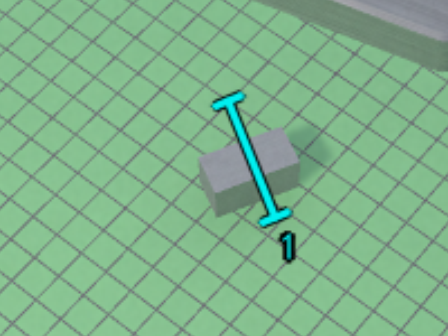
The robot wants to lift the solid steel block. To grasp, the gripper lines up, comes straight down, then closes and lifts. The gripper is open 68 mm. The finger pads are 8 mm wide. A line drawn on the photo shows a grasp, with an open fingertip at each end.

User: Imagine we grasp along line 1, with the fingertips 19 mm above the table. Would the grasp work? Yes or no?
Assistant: Yes
